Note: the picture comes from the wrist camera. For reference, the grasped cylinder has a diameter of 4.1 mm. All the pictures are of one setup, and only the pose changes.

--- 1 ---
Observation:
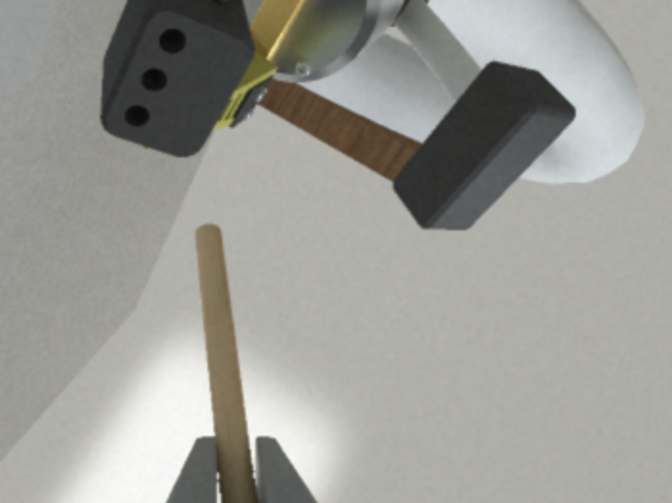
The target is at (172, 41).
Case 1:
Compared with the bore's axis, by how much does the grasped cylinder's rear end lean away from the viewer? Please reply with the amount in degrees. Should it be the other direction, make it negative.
0.0
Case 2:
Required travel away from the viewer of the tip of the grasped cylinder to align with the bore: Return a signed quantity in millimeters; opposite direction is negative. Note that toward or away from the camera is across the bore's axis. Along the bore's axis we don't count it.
-1

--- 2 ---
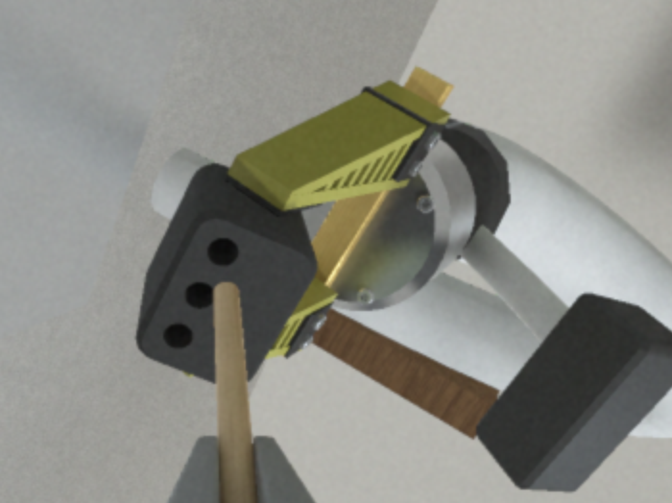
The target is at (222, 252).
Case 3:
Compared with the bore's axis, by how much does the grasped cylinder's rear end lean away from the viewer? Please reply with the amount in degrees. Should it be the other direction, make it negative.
0.0
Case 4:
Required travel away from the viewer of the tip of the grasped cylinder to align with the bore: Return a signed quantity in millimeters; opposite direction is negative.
0

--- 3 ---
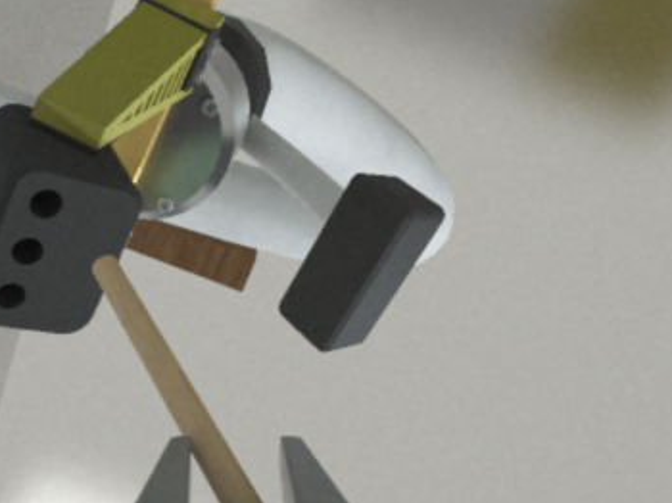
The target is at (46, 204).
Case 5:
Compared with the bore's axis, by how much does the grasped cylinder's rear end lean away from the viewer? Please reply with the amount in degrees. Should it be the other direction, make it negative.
3.7
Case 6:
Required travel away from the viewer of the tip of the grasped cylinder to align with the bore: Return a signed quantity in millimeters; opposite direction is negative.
-1

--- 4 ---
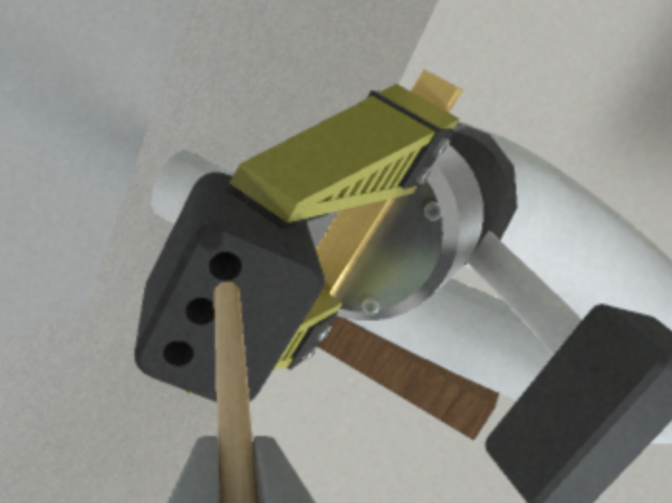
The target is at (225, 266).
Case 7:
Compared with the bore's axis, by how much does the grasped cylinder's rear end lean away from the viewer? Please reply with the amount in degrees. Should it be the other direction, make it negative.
0.0
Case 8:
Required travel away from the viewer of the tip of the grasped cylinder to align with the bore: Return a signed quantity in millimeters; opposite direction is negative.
0

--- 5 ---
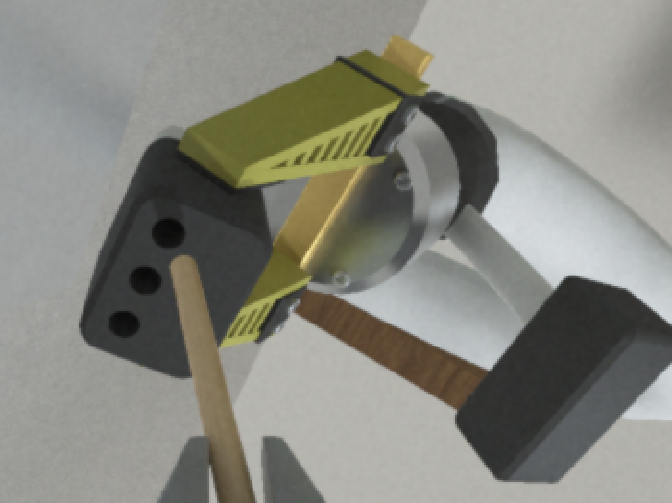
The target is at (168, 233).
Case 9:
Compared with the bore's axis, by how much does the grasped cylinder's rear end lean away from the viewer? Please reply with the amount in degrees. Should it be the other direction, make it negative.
6.1
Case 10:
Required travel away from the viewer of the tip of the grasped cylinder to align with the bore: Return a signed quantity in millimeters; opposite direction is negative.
-1

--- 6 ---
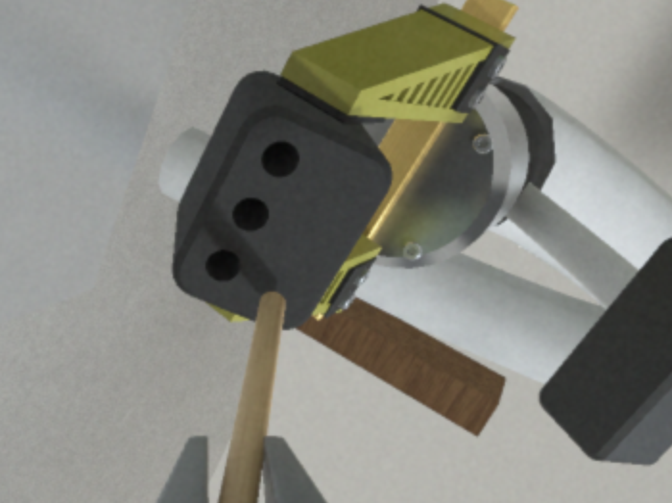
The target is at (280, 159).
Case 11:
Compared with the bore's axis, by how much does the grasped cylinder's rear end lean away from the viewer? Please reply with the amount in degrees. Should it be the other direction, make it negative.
-4.8
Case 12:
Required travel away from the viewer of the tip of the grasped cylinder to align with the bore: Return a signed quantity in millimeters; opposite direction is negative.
-22

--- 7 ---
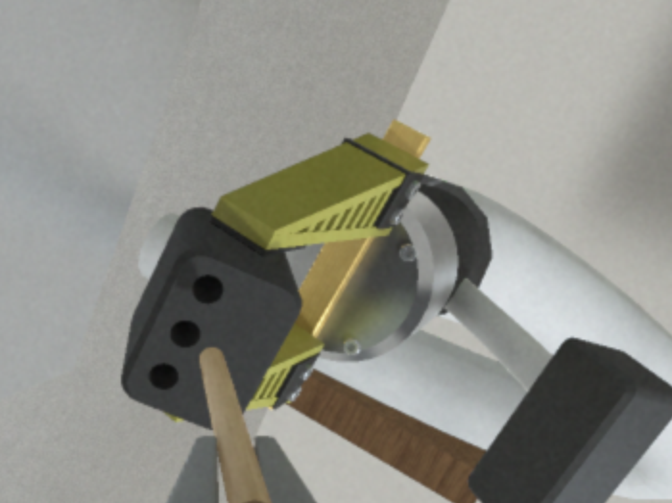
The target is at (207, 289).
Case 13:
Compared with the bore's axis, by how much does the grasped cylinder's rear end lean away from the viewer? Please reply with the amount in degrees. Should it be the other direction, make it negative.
-13.0
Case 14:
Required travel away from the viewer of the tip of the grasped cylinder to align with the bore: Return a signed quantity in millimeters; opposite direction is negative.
-6

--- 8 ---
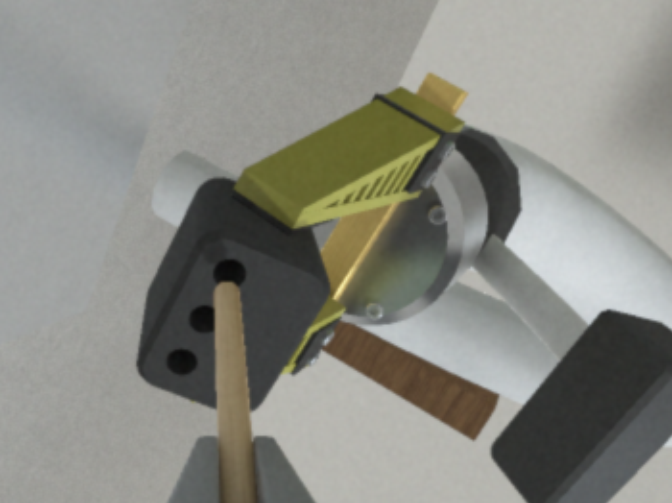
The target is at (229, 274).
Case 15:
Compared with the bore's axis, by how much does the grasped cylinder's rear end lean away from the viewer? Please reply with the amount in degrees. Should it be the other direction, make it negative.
0.0
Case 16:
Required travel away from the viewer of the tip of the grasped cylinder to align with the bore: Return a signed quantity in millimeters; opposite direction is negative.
0
